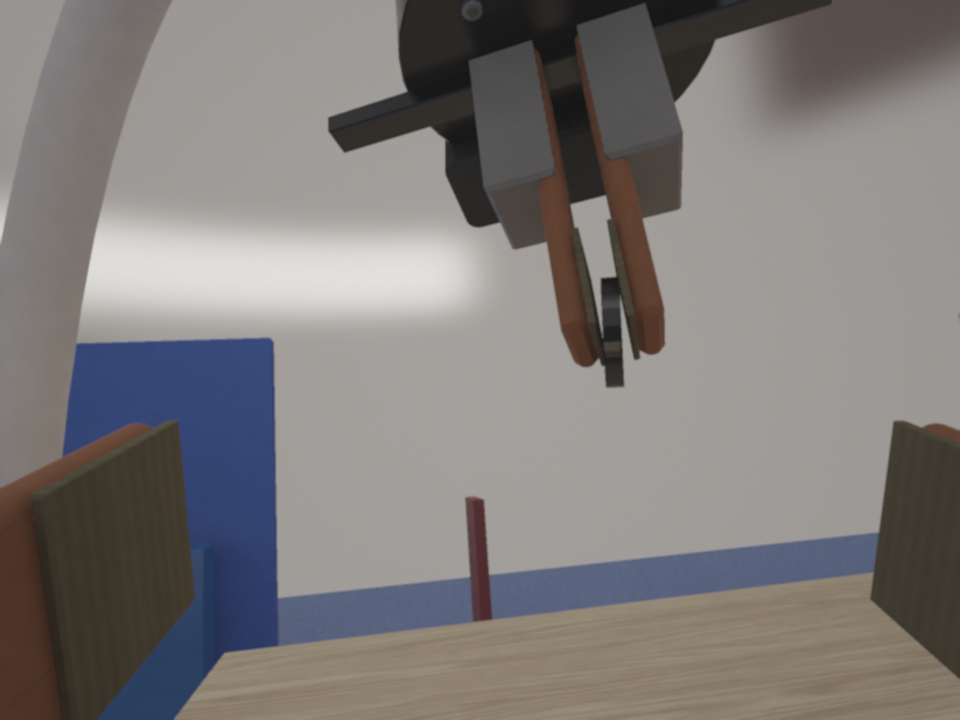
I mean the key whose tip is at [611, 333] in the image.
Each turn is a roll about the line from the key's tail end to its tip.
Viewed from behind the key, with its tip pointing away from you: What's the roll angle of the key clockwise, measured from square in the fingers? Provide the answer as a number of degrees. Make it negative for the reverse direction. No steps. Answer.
-8
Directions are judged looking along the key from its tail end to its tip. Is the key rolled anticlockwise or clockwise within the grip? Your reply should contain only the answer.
Anticlockwise
